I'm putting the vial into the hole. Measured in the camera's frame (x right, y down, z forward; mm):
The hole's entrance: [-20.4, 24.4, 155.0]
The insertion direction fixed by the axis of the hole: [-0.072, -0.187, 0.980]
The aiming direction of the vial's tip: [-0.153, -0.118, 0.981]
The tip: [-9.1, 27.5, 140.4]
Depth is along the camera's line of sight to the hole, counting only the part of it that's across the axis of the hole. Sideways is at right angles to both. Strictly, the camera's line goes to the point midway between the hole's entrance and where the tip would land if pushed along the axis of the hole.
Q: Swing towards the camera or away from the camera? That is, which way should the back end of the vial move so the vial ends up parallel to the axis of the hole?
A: away
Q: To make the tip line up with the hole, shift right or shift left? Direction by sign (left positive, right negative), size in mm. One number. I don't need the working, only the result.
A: +10.2
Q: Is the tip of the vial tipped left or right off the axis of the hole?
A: left
